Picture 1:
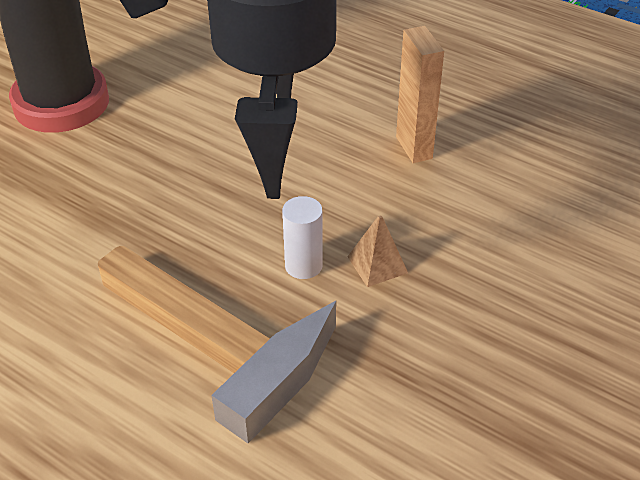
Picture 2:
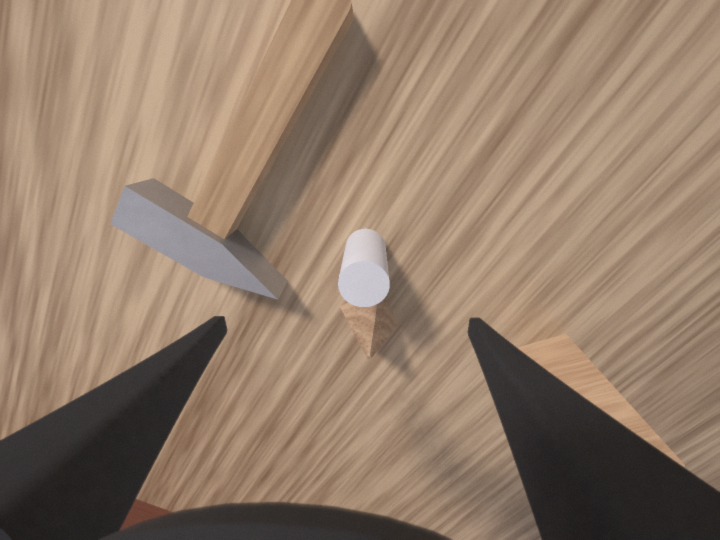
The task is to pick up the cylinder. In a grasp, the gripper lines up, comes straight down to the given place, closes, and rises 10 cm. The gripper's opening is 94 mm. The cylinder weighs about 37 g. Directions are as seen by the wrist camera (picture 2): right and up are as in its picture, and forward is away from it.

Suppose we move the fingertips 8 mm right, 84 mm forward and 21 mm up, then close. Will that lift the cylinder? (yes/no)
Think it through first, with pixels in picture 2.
Open fingertips: [291, 270] and [437, 270]
Their height above the table: 37 mm
Way in: clear.
The fingers overlap it by 23 mm from their tips.
Width at the pads: 29 mm
Once gripped, the pads press on it head-on.
Weight: about 37 g
Center of mass: [364, 264], 2 mm horizontally from the middle of where it's gripped
The pads can hold that.
Answer: yes
